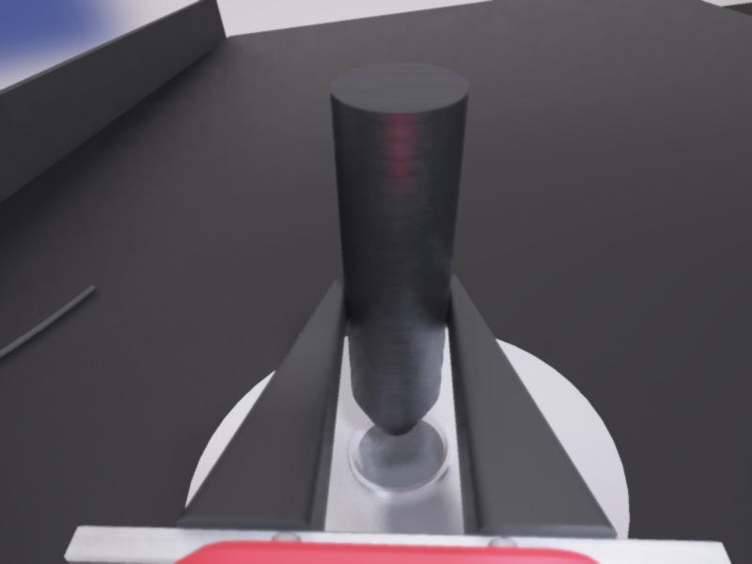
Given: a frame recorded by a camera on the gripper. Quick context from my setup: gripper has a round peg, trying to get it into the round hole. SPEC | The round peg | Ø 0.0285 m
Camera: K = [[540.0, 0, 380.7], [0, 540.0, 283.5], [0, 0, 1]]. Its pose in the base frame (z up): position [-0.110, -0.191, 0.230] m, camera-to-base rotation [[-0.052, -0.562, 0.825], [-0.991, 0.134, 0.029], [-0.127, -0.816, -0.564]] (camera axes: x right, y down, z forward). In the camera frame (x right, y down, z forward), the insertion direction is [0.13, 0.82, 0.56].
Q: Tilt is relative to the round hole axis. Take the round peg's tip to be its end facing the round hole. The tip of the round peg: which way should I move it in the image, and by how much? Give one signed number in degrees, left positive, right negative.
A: -6°
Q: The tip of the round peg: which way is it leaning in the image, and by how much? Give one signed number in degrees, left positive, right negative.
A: 6°
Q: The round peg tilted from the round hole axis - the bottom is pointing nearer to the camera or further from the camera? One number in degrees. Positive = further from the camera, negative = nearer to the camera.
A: 6
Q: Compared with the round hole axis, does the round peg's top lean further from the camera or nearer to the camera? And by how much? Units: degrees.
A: Nearer, 6 degrees
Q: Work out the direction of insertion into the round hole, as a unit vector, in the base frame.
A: [0.00, 0.00, -1.00]
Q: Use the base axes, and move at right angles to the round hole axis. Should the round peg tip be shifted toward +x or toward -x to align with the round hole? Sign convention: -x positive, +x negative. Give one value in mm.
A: 1.1
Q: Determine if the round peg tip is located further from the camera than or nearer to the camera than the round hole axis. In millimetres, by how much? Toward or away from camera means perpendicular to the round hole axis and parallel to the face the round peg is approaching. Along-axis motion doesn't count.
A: Further, 1.1 mm
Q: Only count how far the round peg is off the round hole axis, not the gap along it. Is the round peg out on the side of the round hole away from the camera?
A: Yes
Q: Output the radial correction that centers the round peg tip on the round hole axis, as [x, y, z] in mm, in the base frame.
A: [-1.1, 0.2, 0.0]
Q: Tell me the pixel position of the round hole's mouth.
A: (399, 446)
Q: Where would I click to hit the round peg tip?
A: (395, 417)
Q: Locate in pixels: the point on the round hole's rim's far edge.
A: (394, 413)
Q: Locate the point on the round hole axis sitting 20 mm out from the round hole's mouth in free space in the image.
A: (393, 407)
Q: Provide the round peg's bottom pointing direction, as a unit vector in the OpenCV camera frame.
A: [0.01, 0.76, 0.65]
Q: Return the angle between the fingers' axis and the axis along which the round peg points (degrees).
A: 90 degrees
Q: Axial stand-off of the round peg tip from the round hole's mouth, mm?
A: 14.1 mm
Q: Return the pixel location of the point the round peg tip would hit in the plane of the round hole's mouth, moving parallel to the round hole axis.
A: (399, 443)
